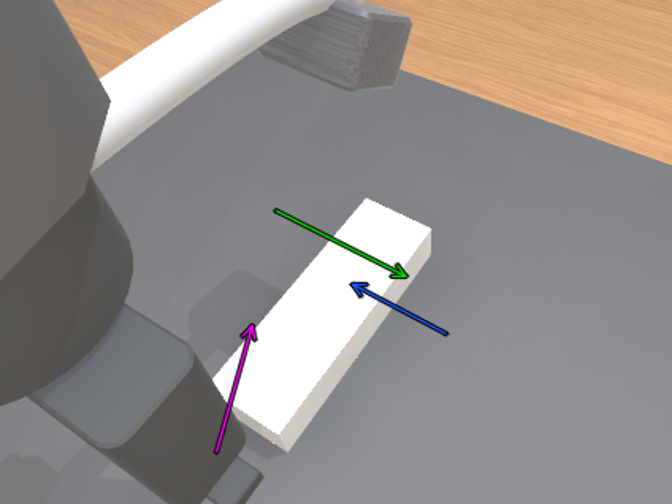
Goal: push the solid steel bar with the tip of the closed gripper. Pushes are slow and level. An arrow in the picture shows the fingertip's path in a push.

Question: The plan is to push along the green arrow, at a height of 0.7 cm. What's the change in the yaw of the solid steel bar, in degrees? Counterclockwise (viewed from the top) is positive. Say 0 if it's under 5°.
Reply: -34
